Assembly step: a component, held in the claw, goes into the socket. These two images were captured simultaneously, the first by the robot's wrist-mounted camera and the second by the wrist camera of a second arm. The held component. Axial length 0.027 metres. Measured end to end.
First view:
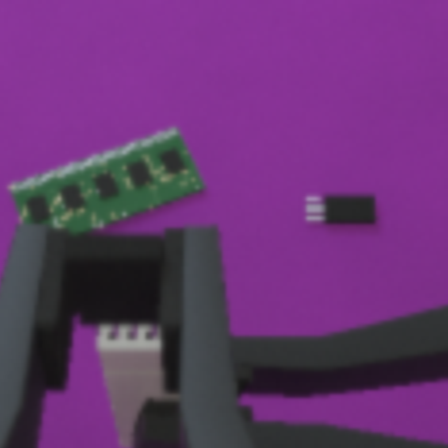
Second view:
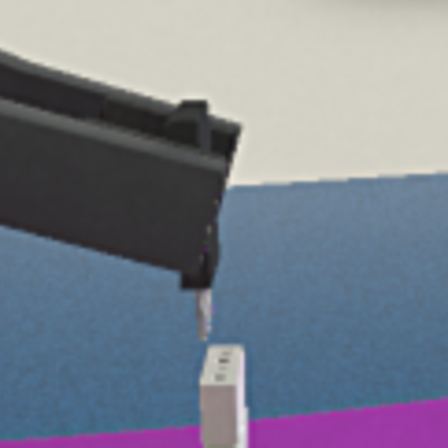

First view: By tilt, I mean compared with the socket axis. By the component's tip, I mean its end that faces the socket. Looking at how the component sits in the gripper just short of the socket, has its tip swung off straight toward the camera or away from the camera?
Its tip has swung 3° away from the camera.

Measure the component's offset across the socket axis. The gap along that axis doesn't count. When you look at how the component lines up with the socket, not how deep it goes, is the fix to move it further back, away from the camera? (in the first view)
Yes

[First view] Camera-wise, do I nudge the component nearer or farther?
farther

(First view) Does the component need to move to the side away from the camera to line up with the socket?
Yes

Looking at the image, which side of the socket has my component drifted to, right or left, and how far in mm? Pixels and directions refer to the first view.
Left, 1.9 mm

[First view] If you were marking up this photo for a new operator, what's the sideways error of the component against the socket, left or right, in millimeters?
Left, 1.9 mm

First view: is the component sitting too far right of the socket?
no
